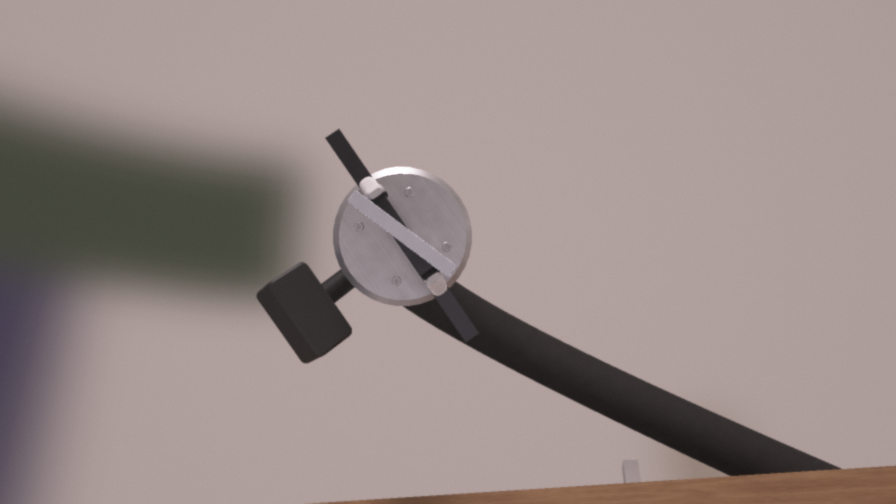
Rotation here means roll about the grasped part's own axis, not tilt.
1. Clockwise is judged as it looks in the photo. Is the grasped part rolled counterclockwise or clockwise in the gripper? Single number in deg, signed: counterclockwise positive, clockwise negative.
19

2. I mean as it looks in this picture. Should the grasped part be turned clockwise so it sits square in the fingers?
yes

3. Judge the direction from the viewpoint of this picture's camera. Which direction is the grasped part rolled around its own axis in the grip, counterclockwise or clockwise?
counterclockwise
